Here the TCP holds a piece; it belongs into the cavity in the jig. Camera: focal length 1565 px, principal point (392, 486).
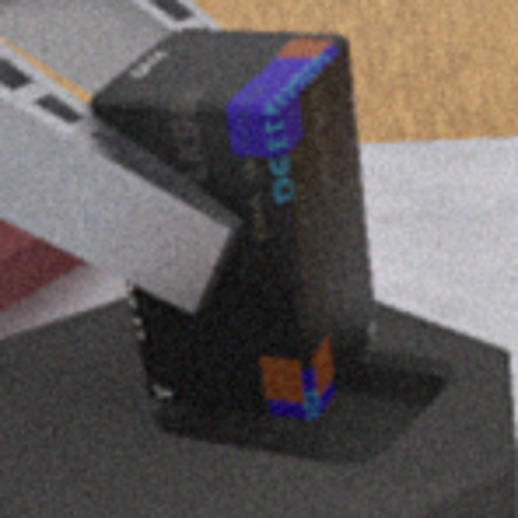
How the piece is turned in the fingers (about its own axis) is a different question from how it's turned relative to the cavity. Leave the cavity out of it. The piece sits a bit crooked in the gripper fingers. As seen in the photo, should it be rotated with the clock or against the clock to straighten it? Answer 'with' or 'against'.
with
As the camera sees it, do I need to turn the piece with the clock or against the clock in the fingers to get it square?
with
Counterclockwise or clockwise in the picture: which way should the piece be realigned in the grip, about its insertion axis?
clockwise
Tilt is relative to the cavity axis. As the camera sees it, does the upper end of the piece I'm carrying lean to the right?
No
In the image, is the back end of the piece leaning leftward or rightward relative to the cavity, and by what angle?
Leftward, 3.1°
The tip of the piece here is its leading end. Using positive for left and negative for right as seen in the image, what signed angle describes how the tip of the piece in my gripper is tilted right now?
-3.1°
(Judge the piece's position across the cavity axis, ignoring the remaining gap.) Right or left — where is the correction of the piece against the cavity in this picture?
Right
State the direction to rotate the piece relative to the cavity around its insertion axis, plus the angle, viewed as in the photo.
clockwise, 5.1°
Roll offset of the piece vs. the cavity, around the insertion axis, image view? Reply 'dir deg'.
ccw 5.1
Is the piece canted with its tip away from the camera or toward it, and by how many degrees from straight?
Tip away from the camera, 6.2°
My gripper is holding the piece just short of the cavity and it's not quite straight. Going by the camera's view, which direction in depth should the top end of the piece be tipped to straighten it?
Away from the camera
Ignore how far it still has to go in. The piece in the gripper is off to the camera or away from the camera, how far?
Away from the camera, 6.3 mm.
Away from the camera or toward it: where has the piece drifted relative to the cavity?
Away from it
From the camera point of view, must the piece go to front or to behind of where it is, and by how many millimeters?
To front, 6.3 mm
